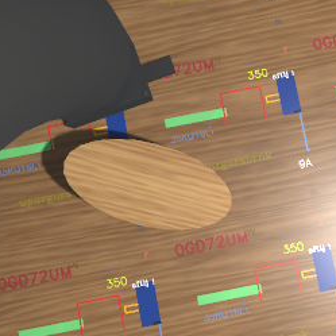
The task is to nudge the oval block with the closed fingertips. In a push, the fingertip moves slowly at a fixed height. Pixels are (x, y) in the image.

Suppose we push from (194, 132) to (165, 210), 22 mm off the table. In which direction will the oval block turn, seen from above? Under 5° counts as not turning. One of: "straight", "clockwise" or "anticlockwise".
clockwise
